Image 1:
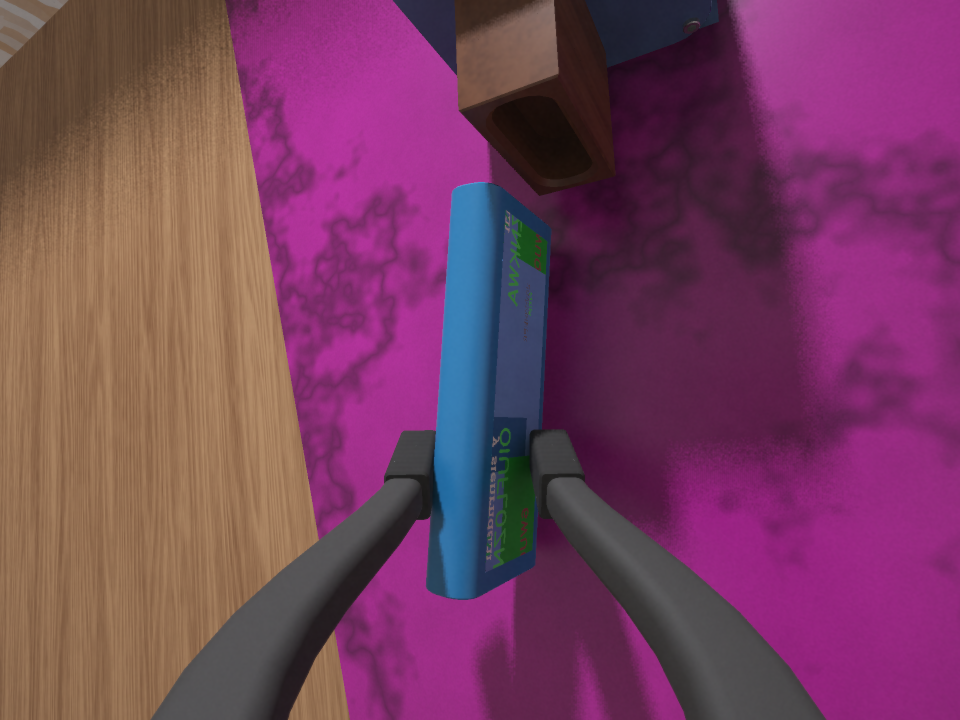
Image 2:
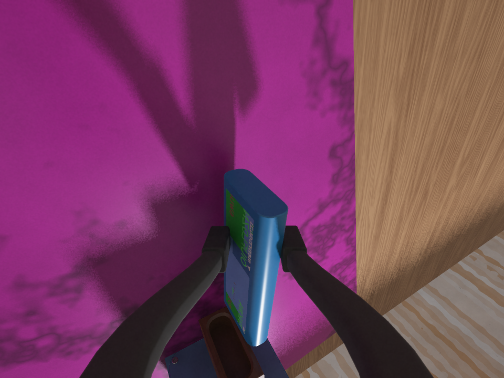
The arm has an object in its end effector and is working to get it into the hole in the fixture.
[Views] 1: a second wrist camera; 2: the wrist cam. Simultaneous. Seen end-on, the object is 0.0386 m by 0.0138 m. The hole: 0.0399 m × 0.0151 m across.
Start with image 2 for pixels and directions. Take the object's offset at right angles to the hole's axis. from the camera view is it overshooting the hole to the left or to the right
to the right
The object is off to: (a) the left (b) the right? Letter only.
b
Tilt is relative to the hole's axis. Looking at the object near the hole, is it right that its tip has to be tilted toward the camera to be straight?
No
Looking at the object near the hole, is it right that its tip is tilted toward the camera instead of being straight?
Yes
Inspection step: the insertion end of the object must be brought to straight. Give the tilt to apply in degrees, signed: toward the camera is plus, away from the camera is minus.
-2°
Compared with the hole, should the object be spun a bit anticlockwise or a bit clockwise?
clockwise
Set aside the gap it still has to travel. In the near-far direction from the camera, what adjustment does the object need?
Move it nearer the camera.
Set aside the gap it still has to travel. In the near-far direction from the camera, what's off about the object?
It's too far from the camera.
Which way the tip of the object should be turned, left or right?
It should be turned to the right.
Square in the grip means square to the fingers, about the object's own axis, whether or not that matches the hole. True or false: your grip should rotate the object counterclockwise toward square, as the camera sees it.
False
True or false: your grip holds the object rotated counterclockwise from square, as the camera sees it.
True
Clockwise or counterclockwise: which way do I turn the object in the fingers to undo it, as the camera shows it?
clockwise
